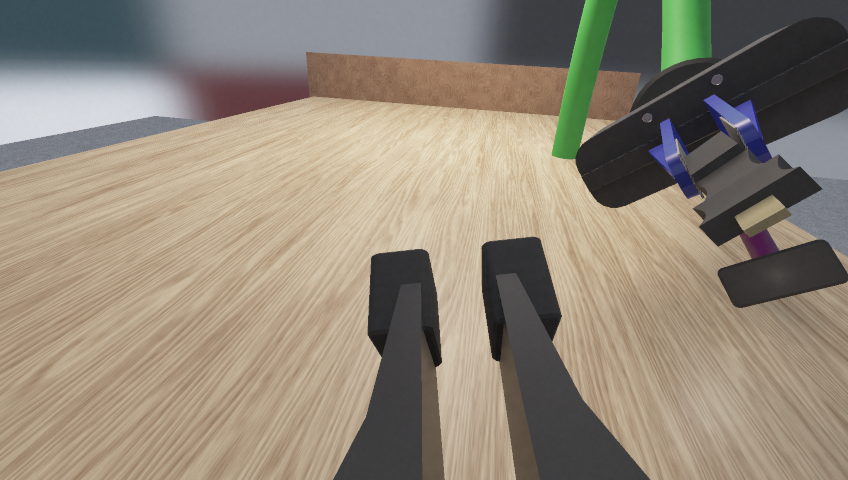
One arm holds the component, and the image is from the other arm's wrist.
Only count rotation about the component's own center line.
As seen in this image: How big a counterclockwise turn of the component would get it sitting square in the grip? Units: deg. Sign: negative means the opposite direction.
-12.6
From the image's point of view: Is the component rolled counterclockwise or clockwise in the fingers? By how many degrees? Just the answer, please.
Counterclockwise, 12.6°
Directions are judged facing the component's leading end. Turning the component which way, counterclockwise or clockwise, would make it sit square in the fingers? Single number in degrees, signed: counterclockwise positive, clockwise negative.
-12.6
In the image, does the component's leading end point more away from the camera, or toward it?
Toward
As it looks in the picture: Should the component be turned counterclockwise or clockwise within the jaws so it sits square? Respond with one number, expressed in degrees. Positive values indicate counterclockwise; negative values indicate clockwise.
-12.6
